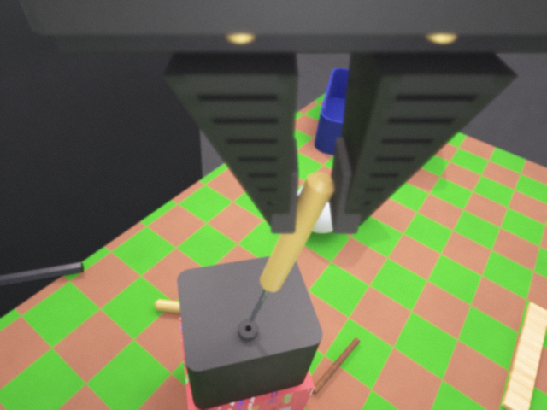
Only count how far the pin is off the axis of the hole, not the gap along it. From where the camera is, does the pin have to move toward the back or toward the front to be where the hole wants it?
front
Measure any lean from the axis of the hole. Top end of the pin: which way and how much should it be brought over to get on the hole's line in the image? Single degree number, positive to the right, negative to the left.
-11°
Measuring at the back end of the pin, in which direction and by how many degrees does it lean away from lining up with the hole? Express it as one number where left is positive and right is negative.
-11°
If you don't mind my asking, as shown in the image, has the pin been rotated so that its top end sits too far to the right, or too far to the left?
Its top end sits 11° too far to the right.
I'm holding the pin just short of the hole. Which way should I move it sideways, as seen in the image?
Left.
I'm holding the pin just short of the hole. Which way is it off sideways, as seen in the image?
Right.
